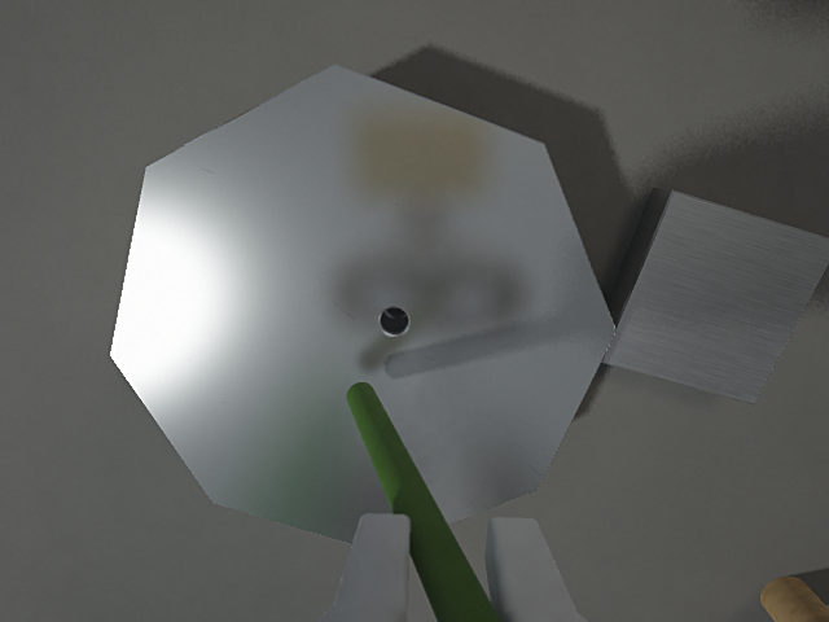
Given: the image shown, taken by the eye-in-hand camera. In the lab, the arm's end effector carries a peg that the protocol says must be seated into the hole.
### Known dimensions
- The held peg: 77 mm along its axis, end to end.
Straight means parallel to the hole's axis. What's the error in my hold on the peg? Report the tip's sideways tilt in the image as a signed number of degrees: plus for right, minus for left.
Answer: -17.9°
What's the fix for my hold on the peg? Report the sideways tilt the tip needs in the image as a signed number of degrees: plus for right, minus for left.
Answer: 17.9°
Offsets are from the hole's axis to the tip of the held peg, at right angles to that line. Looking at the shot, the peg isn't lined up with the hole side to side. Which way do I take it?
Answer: Right
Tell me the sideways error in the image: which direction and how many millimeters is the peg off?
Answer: Left, 5 mm
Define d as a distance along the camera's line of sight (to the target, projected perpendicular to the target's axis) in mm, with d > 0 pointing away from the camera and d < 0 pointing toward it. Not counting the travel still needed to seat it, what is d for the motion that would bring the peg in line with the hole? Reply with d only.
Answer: -18
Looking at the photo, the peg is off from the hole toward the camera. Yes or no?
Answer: No
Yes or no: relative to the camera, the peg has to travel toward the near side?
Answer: Yes
